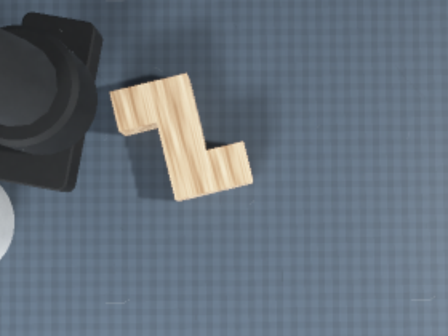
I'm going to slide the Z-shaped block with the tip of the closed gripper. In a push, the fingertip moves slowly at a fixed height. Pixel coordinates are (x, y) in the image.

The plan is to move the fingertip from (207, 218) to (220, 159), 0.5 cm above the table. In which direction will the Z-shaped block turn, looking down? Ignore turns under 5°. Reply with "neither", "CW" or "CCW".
CCW

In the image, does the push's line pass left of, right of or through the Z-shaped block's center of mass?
Right of it

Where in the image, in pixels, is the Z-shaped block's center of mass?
(183, 138)
